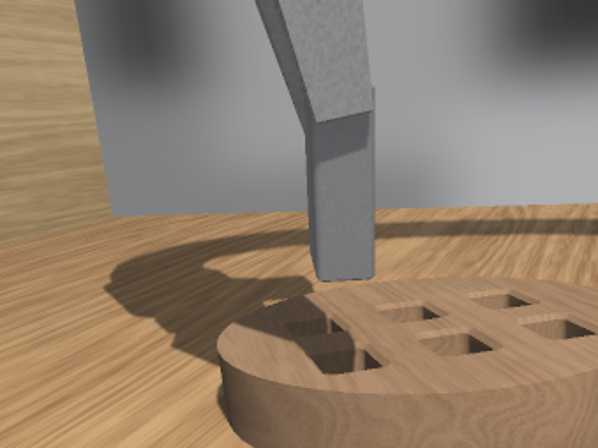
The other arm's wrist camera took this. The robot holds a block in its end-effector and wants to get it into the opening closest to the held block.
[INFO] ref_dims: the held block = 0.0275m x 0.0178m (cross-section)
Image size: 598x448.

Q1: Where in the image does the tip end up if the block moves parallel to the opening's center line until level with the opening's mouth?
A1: (348, 359)

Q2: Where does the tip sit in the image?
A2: (341, 265)

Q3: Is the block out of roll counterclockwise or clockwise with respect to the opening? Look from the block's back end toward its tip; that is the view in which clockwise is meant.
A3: Clockwise

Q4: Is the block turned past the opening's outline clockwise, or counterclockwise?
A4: clockwise

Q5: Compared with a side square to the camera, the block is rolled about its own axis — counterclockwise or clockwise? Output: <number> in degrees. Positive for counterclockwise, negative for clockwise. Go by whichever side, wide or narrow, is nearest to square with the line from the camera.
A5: 7

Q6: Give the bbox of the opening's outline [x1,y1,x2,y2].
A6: [307, 342, 387, 373]

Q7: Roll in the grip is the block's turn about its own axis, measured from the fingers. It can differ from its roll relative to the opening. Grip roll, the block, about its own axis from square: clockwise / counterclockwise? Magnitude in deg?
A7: Counterclockwise, 1°

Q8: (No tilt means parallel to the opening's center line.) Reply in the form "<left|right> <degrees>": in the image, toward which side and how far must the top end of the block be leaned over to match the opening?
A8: left 3

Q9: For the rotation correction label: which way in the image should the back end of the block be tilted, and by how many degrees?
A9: Left, 3°

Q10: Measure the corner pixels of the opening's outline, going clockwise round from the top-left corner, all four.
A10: (307, 350), (362, 342), (387, 364), (327, 373)

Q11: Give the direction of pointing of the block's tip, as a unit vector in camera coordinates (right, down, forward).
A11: [-0.01, 0.85, 0.53]

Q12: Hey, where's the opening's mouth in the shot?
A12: (345, 357)

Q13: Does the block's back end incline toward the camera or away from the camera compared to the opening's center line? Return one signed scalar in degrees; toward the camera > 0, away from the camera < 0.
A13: 11

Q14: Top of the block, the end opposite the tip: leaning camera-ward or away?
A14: Camera-ward

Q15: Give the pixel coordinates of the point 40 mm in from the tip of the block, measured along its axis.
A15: (338, 136)

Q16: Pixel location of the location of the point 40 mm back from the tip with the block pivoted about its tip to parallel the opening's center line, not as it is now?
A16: (330, 132)
